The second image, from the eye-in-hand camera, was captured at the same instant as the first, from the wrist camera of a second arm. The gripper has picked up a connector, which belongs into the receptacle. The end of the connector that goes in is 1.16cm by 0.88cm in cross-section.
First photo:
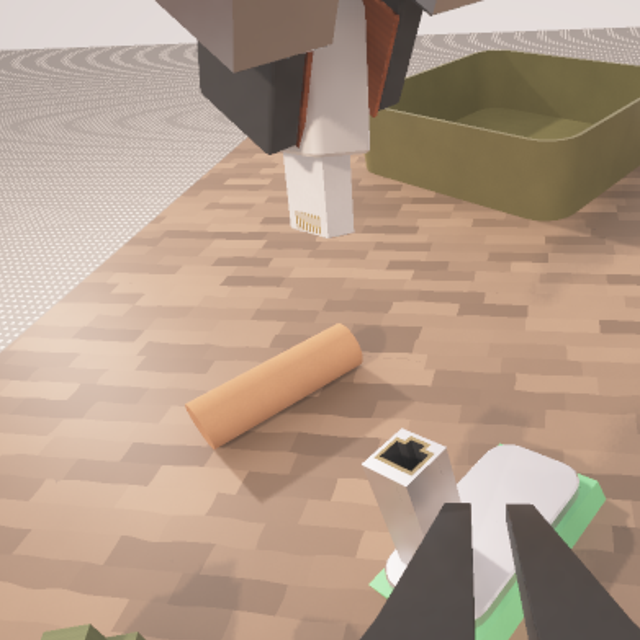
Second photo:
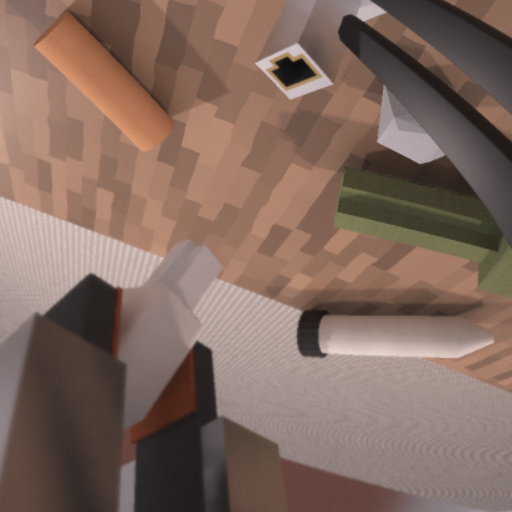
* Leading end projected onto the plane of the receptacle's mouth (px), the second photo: (282, 74)
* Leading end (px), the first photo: (322, 231)
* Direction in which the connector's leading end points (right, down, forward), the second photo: [0.53, -0.70, 0.47]
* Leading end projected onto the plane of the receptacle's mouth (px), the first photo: (397, 448)
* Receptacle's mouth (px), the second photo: (293, 73)
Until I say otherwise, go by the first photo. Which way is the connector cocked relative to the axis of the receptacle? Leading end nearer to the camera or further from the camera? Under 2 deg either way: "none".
Nearer
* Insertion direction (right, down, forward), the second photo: [0.42, -0.86, 0.30]
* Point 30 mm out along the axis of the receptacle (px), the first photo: (372, 362)
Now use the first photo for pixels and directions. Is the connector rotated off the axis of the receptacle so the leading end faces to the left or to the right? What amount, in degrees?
14 deg left
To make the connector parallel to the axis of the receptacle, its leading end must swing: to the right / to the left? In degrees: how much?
14 deg right
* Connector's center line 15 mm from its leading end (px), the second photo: (162, 307)
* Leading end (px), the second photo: (198, 258)
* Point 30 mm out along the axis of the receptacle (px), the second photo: (259, 152)
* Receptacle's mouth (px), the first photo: (403, 455)
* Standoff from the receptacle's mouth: 61.1 mm
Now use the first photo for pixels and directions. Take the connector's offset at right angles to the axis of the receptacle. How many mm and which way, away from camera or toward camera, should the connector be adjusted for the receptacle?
3.5 mm toward the camera.
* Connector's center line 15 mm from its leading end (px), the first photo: (315, 150)
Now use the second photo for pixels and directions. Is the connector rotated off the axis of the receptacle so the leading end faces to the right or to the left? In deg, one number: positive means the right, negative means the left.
9
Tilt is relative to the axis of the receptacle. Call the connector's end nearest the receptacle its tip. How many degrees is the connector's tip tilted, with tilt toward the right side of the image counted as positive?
9°
